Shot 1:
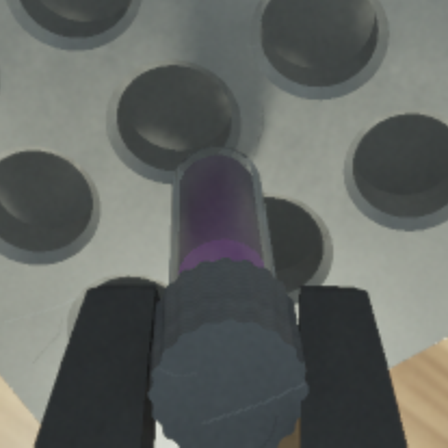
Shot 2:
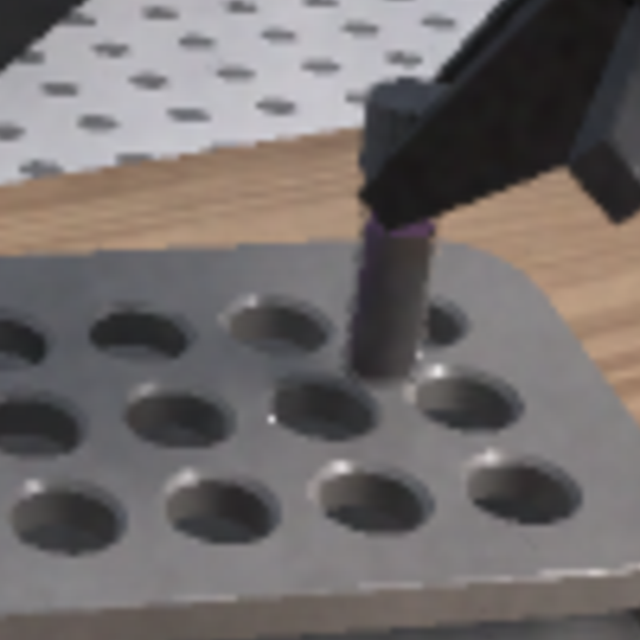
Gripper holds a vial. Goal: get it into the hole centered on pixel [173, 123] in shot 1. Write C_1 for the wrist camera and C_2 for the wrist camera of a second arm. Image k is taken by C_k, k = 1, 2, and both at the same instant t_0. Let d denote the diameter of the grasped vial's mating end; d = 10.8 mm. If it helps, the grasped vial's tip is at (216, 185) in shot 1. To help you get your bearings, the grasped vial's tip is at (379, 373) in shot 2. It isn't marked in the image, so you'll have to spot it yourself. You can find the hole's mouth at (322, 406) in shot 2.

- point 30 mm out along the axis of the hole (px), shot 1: (143, 256)
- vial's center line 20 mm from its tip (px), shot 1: (221, 266)
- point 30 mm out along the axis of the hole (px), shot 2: (358, 222)
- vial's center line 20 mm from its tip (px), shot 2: (397, 244)
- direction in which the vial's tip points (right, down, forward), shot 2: [-0.02, 0.86, 0.51]
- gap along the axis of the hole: 4.2 mm
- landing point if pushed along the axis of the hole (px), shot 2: (374, 397)
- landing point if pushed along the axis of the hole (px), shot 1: (218, 168)
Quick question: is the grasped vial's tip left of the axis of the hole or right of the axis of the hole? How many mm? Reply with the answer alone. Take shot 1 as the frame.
6.4 mm right
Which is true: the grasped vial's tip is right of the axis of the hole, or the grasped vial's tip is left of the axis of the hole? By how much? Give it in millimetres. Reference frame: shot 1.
6.4 mm right
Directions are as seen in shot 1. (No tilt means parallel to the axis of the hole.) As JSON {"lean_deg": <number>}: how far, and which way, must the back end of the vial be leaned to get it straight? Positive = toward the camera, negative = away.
{"lean_deg": -4.7}
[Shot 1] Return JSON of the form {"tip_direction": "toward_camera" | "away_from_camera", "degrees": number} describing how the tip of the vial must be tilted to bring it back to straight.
{"tip_direction": "toward_camera", "degrees": 4.7}
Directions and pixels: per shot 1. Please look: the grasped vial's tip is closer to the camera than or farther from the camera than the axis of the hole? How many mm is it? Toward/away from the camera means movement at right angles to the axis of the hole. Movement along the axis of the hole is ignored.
5.0 mm farther
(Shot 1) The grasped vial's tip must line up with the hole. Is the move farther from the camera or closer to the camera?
closer
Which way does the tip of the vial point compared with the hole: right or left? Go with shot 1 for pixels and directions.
Left
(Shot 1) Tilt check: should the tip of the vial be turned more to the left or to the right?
right
